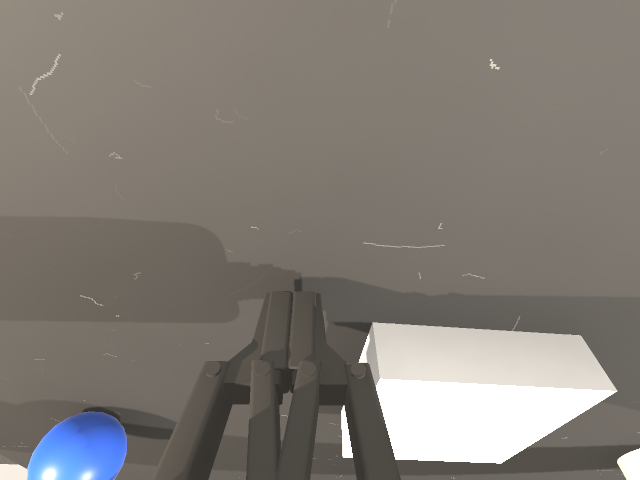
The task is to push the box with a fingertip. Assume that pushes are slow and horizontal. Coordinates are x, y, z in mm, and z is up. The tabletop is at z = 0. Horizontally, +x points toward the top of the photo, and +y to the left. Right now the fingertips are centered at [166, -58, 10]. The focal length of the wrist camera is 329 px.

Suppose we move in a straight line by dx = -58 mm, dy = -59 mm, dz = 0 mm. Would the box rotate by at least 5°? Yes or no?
Yes
